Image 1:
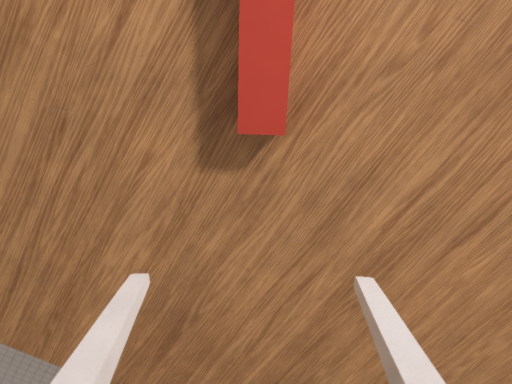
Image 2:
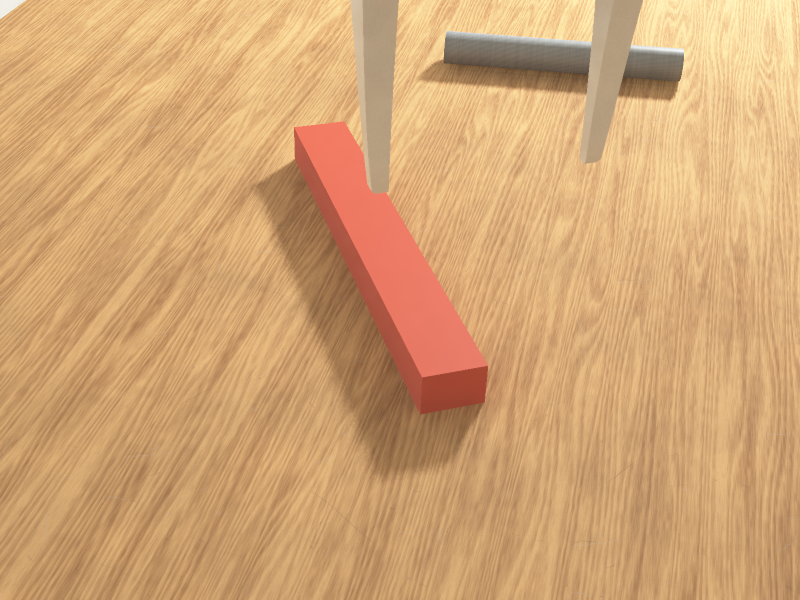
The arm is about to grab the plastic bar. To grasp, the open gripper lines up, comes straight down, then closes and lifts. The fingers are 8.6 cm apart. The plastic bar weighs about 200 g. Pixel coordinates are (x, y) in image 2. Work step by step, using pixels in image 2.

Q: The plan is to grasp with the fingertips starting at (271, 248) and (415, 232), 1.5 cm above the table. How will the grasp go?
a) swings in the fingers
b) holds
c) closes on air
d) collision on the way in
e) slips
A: Way in: clear.
The fingers overlap it by 0.9 cm from their tips.
Width at the pads: 3.4 cm
Once gripped, the pads press on it about 5° from head-on.
Weight: about 200 g
Center of mass: (376, 246), 0.6 cm horizontally from the middle of where it's gripped
The pads can hold that.
Answer: b
